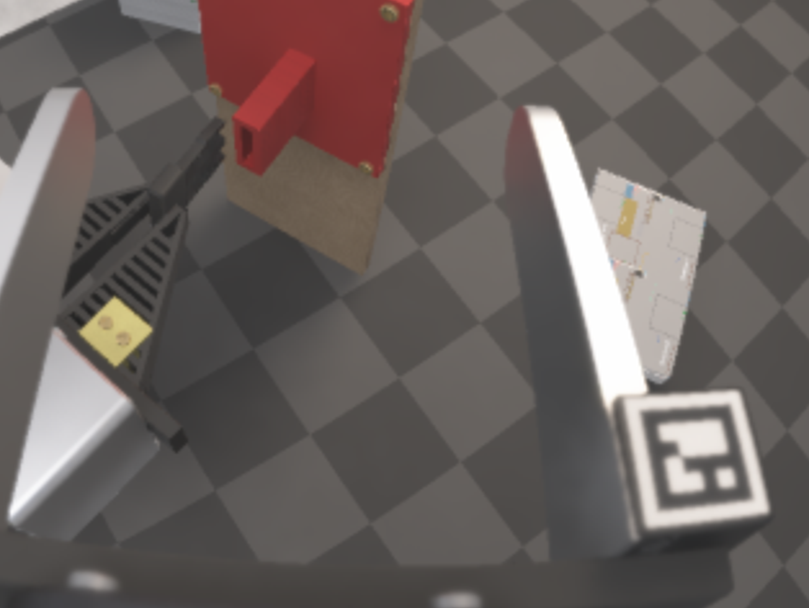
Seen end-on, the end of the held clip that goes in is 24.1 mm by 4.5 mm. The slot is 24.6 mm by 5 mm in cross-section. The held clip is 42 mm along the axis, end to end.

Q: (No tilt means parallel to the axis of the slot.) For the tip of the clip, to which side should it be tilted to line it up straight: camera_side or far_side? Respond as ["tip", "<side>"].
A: ["tip", "camera_side"]

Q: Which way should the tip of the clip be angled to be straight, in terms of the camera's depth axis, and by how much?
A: Toward the camera, 8°

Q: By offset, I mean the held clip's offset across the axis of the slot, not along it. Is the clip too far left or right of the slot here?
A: left

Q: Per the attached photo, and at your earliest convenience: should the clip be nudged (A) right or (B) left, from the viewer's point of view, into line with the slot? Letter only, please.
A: A

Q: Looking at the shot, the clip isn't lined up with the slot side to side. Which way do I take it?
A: Right

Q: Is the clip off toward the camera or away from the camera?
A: away from the camera
